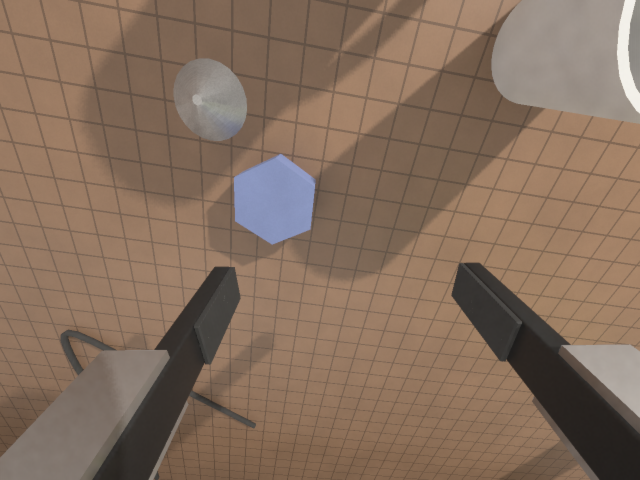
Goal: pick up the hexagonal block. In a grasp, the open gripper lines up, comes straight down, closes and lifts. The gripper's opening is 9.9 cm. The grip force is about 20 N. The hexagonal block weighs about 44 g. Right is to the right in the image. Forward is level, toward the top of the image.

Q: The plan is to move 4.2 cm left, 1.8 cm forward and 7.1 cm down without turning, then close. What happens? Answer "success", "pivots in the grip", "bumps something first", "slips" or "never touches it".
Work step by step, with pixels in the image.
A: Open fingertips: [204, 200] and [348, 198]
Their height above the table: 1.3 cm
Way in: clear.
The fingers overlap it by 0.9 cm from their tips.
Width at the pads: 5.3 cm
Once gripped, the pads press on it about 10° from head-on.
Weight: about 44 g
Center of mass: [276, 199], 0.1 cm horizontally from the middle of where it's gripped
The pads can hold that.
Answer: success
